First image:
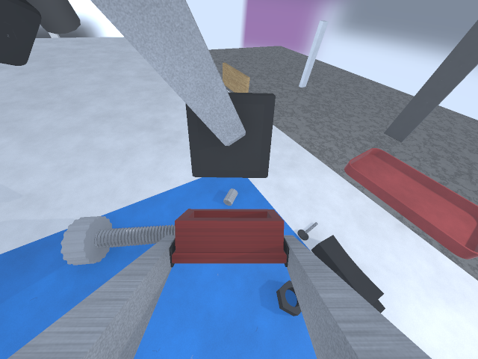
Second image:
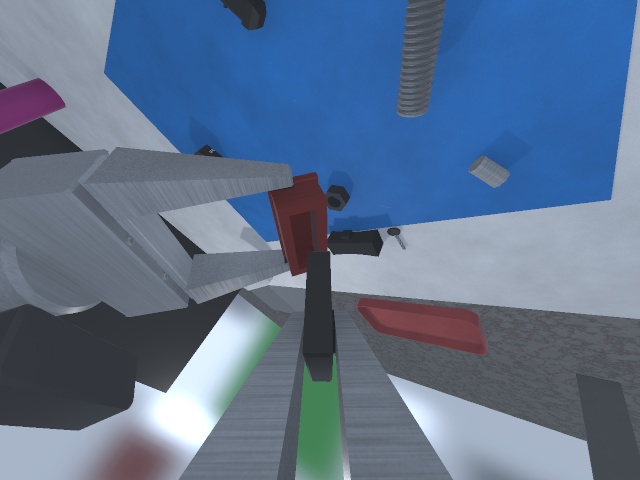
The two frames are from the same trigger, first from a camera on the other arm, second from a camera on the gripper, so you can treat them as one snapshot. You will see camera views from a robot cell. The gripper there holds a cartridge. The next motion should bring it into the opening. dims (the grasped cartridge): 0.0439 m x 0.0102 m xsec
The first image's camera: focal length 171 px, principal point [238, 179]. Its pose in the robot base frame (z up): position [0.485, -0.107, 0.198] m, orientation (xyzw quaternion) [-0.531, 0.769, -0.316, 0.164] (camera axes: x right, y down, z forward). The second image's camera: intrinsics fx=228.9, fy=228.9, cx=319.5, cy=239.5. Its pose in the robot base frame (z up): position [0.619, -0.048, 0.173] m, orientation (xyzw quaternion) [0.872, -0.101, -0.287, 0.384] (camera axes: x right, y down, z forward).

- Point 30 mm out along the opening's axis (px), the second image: [323, 284]
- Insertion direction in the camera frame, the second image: [-0.33, -0.70, 0.63]
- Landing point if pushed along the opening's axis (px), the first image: [230, 214]
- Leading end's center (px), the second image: [320, 275]
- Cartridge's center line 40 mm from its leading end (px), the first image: [230, 103]
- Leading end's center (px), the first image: [230, 175]
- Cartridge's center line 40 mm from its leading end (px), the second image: [319, 358]
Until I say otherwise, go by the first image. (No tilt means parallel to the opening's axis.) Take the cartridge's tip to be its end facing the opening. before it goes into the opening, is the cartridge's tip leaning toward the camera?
no
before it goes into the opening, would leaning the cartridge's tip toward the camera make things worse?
no
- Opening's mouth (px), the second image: [307, 243]
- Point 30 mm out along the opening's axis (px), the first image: [230, 165]
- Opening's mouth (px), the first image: [230, 214]
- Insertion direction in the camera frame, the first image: [-0.01, 1.00, 0.07]
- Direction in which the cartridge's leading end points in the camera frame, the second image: [0.01, -0.75, 0.66]
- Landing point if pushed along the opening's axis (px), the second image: [307, 242]
